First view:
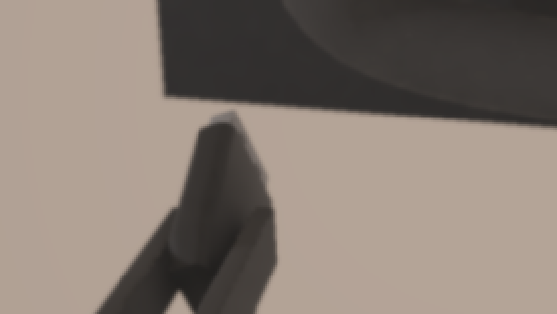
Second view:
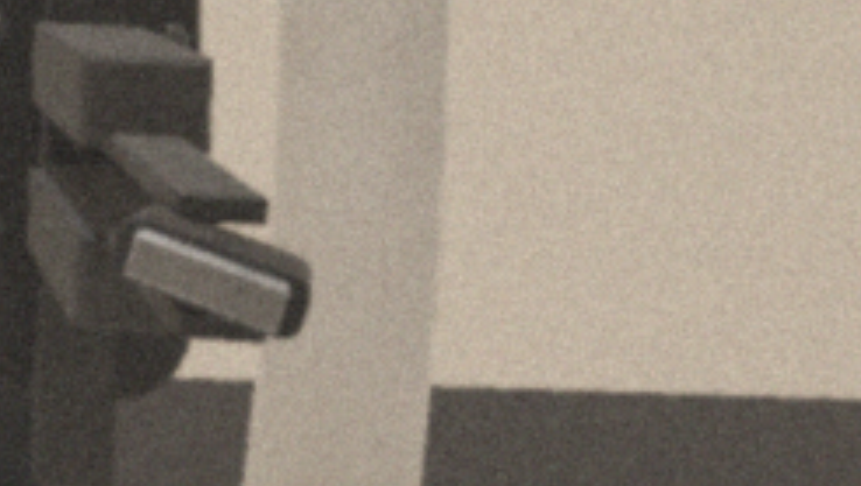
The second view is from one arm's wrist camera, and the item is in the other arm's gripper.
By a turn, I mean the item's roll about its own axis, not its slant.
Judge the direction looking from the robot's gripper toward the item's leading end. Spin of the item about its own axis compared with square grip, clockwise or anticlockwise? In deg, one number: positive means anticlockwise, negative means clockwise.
16
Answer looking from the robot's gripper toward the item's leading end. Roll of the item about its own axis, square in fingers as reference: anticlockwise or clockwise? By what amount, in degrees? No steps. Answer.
anticlockwise, 16°
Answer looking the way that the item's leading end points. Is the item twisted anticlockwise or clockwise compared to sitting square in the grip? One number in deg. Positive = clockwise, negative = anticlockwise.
-16
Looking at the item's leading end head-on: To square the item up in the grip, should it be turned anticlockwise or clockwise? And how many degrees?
anticlockwise, 16°
